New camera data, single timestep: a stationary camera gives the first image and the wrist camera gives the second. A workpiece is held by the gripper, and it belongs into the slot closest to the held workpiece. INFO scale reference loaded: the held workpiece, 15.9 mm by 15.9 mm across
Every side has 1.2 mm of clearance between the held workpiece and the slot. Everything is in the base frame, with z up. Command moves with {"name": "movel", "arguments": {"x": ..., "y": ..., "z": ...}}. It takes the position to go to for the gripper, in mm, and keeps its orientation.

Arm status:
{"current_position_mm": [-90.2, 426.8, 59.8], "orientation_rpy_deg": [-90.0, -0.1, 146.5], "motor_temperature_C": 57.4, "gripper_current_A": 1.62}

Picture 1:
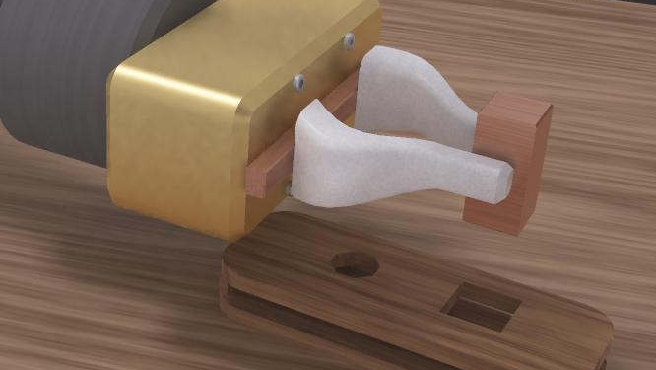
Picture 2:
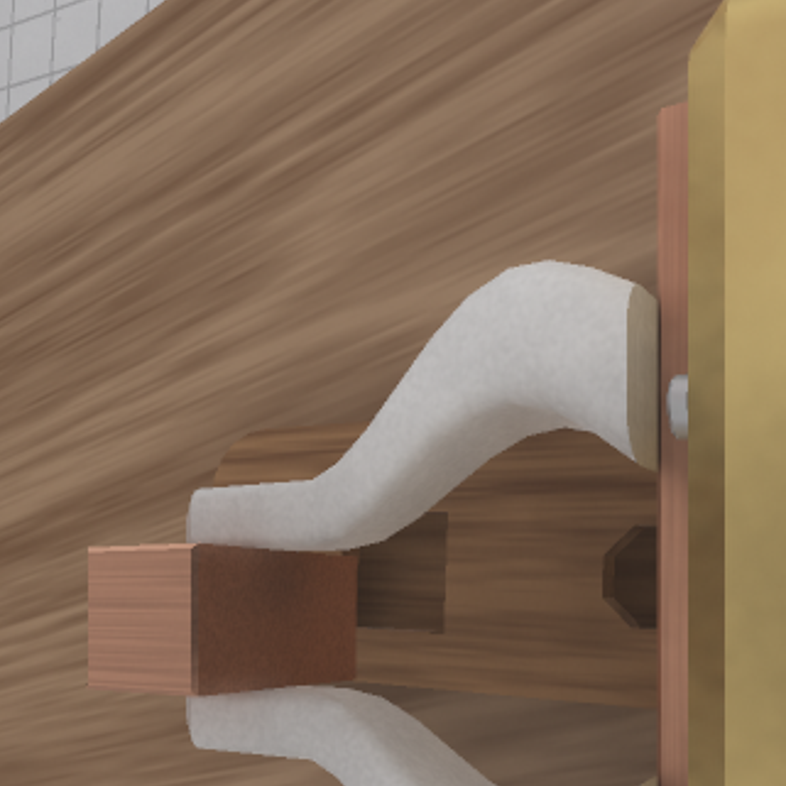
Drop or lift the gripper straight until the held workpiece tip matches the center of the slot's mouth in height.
{"name": "movel", "arguments": {"x": -90.2, "y": 426.8, "z": 34.0}}
